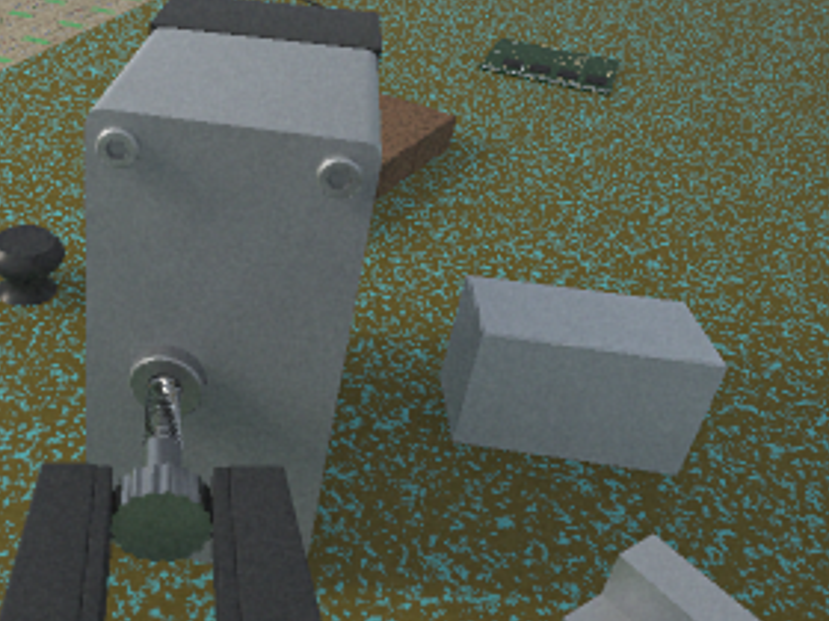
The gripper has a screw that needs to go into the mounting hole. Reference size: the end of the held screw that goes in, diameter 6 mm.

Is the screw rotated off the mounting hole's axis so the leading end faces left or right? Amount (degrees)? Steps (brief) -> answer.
Leading end at (163, 389)
20 mm back along its center line: (162, 482)
If it were straight, that would be at (134, 479)
The difference has a component of 27.3 px right
At about 6.81 px/mm, that's 27.3 / 6.81 = 4.0 mm
Its rear end leans asin(4.0 / 20) = 12° that way, so its leading end points left
Answer: Left, 12°
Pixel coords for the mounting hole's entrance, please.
(165, 388)
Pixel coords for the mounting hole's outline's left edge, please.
(147, 382)
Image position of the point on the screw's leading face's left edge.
(146, 386)
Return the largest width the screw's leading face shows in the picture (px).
34 px
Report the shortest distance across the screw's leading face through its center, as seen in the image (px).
26 px
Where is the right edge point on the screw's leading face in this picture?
(180, 392)
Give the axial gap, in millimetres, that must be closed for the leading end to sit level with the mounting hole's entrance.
1.6 mm
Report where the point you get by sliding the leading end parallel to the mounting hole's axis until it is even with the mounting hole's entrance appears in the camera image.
(165, 383)
